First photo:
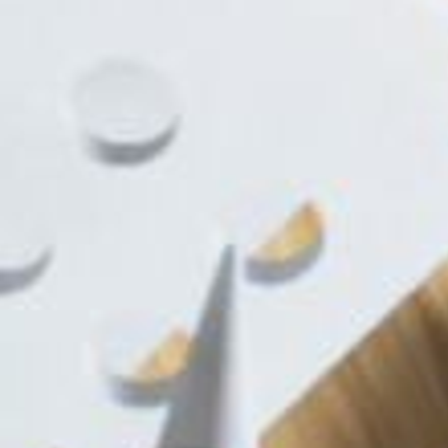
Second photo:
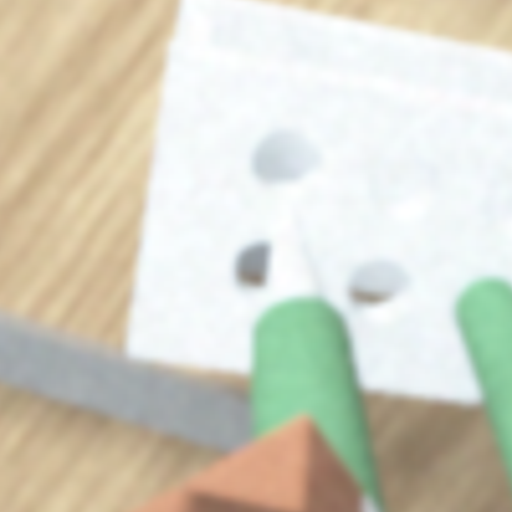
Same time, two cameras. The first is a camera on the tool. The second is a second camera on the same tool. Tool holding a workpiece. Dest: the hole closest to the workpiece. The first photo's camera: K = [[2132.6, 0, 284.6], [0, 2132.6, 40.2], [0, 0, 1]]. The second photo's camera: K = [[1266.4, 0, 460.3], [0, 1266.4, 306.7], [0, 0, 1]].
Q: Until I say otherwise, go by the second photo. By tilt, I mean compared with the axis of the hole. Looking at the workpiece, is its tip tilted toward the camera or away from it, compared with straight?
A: toward

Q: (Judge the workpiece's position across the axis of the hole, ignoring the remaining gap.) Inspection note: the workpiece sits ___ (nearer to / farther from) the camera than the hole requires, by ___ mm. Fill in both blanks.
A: Farther from, 4.1 mm

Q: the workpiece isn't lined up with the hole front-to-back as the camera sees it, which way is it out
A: back, away from the camera

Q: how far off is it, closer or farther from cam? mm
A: farther, 4.1 mm

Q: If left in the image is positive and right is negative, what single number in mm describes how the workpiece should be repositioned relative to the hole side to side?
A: -0.6 mm

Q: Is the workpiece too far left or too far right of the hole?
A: left

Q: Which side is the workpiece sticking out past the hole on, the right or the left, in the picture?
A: left
